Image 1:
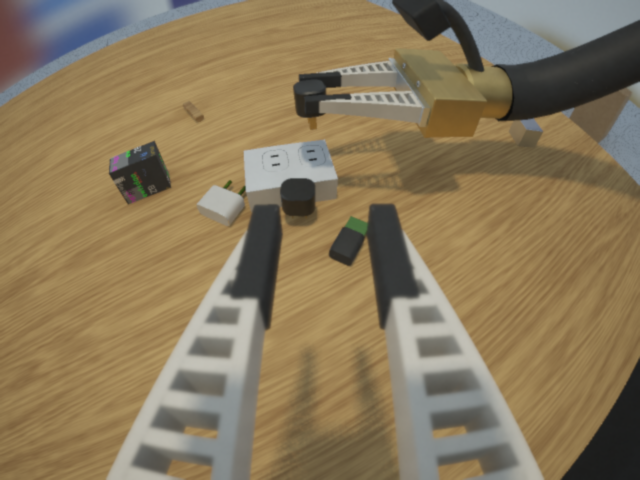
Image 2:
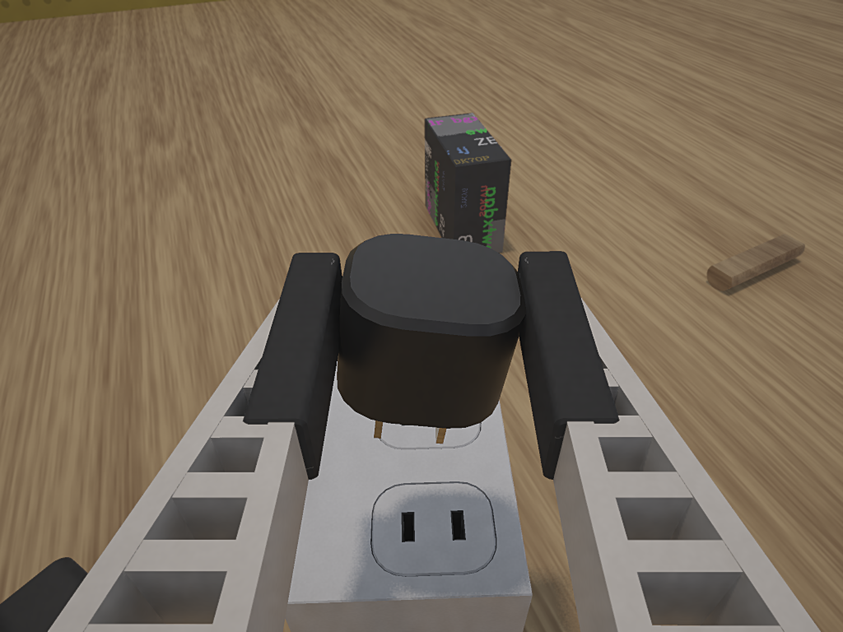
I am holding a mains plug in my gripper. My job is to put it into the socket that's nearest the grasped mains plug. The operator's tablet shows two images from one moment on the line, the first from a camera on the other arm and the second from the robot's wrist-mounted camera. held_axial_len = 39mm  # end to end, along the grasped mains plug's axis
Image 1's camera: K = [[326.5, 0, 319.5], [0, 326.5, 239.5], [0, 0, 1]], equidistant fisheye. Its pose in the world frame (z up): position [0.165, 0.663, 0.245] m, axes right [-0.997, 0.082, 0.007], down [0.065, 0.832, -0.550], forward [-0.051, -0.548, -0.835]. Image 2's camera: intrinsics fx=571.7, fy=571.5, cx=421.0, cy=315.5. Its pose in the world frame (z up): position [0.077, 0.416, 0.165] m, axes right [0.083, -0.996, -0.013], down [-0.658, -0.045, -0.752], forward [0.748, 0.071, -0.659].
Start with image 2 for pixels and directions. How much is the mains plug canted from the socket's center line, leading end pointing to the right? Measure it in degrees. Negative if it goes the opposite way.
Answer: -8
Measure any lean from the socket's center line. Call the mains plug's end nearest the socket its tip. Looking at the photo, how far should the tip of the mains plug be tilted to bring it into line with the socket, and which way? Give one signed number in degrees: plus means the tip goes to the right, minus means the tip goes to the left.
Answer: 8°
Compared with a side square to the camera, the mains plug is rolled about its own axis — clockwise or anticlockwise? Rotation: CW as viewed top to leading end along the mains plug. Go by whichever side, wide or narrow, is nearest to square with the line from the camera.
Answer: Anticlockwise
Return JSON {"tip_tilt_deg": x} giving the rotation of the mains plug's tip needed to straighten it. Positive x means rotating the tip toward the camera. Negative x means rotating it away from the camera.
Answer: {"tip_tilt_deg": -2}
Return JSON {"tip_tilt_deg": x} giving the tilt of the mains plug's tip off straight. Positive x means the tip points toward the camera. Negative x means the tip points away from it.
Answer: {"tip_tilt_deg": 2}
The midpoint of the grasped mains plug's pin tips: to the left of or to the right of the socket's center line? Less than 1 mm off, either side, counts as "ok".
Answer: Left
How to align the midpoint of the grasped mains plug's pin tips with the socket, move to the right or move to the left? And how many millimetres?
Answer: 5.1 mm right
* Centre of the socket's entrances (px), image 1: (311, 155)
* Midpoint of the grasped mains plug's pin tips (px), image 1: (312, 126)
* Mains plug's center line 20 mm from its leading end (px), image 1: (310, 106)
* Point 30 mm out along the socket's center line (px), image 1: (311, 131)
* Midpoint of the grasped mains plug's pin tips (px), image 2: (408, 430)
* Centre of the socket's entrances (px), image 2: (433, 525)
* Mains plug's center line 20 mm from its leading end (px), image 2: (420, 360)
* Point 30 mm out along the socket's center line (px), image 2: (433, 456)
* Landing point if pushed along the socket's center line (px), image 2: (413, 527)
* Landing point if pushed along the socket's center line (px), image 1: (312, 158)
